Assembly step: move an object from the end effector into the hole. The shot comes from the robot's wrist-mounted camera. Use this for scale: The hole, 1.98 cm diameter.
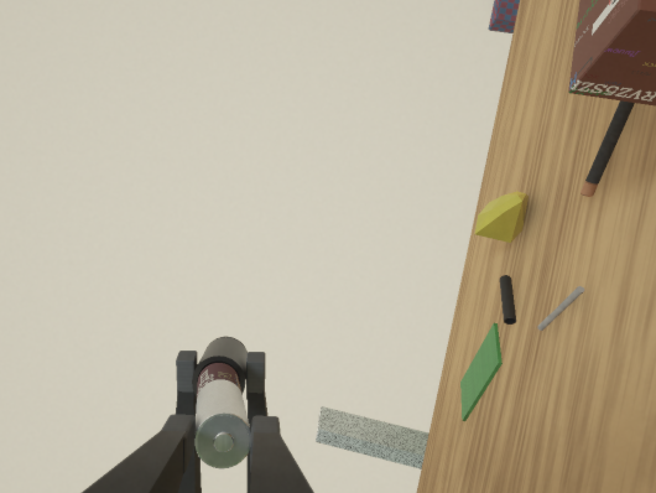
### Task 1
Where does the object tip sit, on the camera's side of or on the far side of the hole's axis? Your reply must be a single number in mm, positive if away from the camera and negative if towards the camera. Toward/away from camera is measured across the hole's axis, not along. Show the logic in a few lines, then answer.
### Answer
Leading end at (218, 382), hole at (218, 382)
Gap along the axis ≈ 6.9 mm
Pushed straight in, it lands at (219, 378)
Its miss has a component of 3.8 px towards the camera
Scale that way ≈ 2.14 px/mm
Offset = 3.8 / 2.14 = 1.8 mm
Answer: -1.8
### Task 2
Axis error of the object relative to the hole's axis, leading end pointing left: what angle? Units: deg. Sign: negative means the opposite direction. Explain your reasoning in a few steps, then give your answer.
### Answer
Leading end at (218, 382)
50 mm back along its center line: (221, 423)
If it were straight, that would be at (205, 424)
The difference has a component of 15.8 px right
At about 2.89 px/mm, that's 15.8 / 2.89 = 5.5 mm
Its rear end leans asin(5.5 / 50) = 6° that way, so its leading end points left
Answer: 6
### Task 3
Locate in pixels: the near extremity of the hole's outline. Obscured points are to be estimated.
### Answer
(225, 362)
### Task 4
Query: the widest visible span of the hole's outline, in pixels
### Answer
43 px
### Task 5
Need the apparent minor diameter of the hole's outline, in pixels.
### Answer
42 px
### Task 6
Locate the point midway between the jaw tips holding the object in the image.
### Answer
(223, 431)
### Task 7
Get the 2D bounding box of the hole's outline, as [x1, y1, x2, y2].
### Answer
[197, 361, 240, 403]
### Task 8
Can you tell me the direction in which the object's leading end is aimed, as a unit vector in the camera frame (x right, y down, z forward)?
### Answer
[-0.12, -0.07, 0.99]
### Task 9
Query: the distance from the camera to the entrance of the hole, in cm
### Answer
23.5 cm
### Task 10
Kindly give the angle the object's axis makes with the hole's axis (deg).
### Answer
7 degrees
